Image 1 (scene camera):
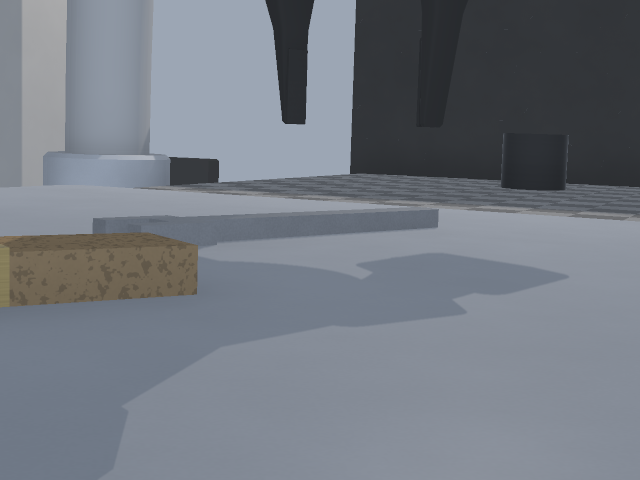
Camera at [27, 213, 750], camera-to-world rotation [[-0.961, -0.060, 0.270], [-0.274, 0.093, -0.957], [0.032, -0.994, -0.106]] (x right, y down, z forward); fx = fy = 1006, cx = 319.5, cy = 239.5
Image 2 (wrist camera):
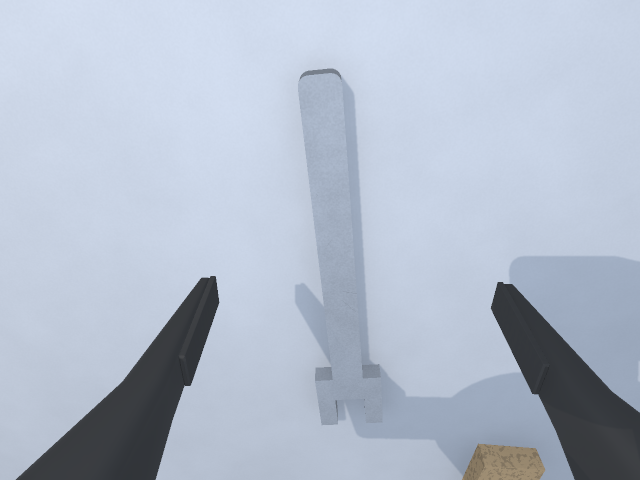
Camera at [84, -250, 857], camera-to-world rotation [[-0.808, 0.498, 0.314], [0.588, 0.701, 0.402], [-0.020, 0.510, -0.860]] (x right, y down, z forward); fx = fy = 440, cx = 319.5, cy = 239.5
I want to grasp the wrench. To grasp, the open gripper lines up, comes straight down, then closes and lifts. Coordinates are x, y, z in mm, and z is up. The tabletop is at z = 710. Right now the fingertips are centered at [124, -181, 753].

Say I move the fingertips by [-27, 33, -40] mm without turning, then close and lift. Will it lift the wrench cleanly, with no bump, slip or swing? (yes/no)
no
